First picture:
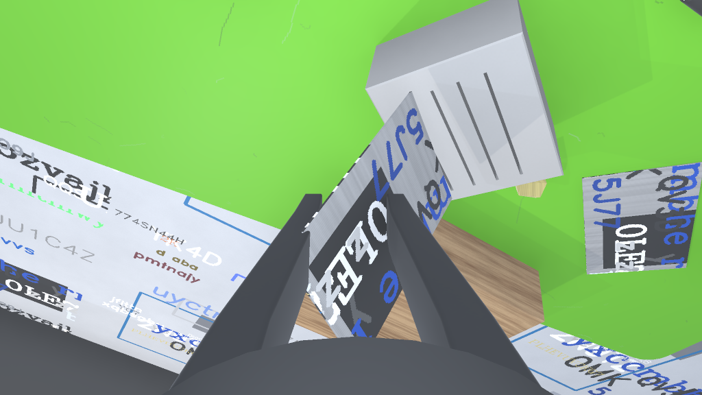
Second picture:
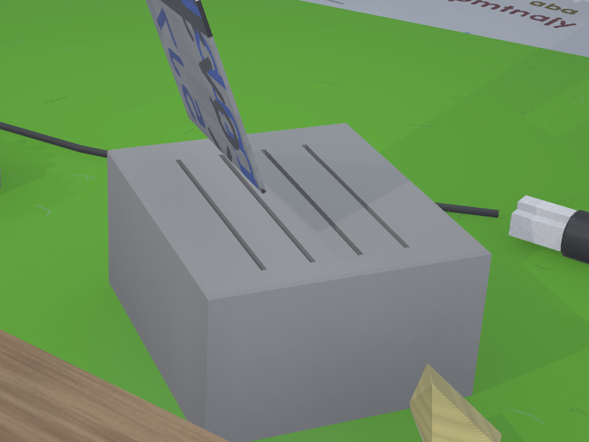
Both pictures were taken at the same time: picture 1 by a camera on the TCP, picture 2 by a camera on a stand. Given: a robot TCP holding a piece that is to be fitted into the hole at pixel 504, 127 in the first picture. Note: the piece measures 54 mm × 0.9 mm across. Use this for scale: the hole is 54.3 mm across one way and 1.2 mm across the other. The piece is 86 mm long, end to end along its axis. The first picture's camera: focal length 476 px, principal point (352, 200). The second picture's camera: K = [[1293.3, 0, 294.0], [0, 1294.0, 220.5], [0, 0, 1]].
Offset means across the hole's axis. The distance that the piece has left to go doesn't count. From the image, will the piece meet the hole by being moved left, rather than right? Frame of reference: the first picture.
No
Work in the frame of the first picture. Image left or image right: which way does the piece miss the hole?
Image left
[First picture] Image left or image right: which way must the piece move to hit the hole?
Image right
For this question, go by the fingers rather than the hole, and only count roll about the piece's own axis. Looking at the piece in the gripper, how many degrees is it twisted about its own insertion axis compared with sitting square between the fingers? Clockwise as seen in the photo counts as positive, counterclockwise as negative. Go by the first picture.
-27°
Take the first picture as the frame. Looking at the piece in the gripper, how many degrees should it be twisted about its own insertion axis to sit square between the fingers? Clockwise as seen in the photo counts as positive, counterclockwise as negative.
27°
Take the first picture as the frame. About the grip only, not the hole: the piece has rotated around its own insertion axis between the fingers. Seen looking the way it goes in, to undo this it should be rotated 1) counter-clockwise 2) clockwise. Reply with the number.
2
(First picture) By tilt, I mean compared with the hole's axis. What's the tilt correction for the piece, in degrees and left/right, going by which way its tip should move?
20° left
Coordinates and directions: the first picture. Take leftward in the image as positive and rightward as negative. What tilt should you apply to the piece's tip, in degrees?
20°
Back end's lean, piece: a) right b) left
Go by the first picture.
b
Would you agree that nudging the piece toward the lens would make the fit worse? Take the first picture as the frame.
No
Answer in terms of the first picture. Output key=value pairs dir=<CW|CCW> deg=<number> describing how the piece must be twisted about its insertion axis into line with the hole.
dir=CCW deg=2
